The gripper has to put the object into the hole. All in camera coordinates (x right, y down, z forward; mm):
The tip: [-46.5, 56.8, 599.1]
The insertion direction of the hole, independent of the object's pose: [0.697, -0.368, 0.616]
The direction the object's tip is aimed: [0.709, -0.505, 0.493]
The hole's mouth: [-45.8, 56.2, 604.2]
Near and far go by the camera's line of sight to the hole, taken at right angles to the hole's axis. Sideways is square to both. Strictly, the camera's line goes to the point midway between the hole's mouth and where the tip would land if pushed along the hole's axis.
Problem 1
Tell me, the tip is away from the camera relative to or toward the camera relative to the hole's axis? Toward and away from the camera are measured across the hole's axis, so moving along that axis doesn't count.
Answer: Toward
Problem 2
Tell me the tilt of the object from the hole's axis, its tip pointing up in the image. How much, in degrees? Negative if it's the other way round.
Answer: +6
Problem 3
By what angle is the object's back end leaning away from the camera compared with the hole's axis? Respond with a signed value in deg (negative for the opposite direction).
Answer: +9
